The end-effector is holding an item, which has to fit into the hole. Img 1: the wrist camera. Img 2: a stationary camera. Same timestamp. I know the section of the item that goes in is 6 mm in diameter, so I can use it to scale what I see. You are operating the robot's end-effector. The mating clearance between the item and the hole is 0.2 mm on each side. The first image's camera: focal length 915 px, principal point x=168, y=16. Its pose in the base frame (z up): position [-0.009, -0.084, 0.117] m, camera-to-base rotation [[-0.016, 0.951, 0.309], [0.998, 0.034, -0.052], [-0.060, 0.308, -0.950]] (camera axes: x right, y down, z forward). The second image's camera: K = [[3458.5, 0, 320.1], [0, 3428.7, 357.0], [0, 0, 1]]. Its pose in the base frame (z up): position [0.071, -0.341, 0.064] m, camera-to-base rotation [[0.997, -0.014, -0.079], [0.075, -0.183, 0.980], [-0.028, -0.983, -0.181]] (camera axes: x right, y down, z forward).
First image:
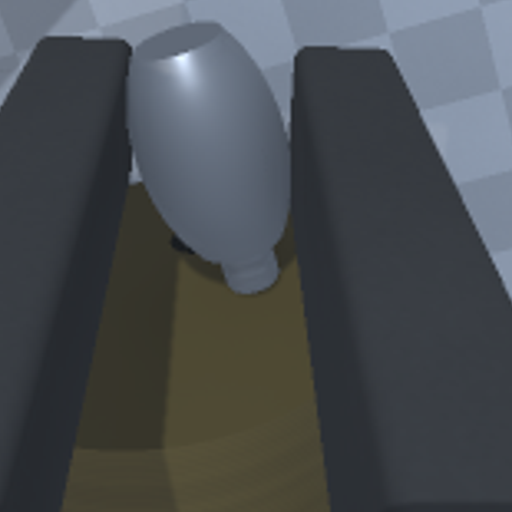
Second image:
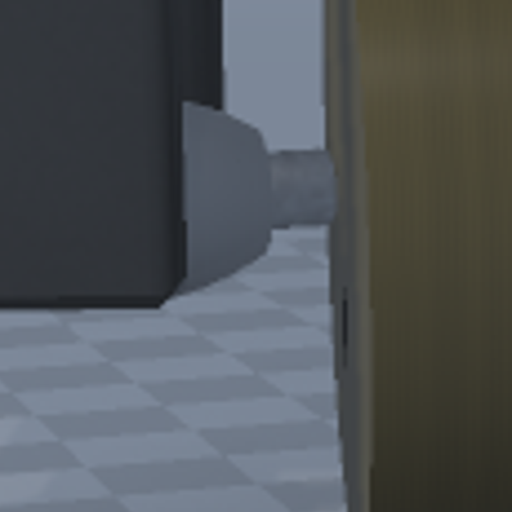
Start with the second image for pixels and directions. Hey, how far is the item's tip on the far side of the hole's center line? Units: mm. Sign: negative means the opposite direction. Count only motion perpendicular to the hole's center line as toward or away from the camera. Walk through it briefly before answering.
The second image: leading end at x=327, y=187, hole at x=345, y=328
The first image: leading end at x=253, y=277, hole at x=195, y=239
Let g be the gap along the axis, d the offset away from the second image's camera, and s the offset downward in the second image
s ≈ -10.9 mm
In the second image it looks 1.0 mm out along the axis: 1.0 g + 0.06 d = 1.0
In the first image it looks 5.9 mm across the axis (right is positive): 1.0 d - 0.06 s = 5.9
Solving: g = 0.7 mm, d = 5.2 mm
Final answer: 5.2
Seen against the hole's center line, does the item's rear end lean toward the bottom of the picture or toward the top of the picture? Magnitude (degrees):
2 deg down
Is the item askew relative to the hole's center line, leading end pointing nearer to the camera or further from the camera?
Further
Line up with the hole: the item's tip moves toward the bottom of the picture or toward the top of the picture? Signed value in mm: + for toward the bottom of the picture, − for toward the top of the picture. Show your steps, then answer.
Leading end at x=327, y=187, hole at x=345, y=328
Gap along the axis ≈ 0.7 mm
Pushed straight in, it lands at x=336, y=186
Its miss has a component of 141.8 px toward the top of the picture
Scale that way ≈ 13.05 px/mm
Offset = 141.8 / 13.05 = 10.9 mm
Final answer: 10.9
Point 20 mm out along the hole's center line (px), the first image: x=177, y=89
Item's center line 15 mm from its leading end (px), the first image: x=215, y=160
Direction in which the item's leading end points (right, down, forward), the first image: [0.30, 0.92, 0.27]
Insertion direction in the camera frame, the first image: [0.12, 0.95, 0.30]
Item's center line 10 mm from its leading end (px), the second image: x=199, y=195
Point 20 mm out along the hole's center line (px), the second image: x=79, y=338
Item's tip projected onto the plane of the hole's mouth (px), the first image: x=254, y=282
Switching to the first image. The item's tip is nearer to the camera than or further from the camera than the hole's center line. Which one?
Nearer
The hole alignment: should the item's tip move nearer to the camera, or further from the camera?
Further
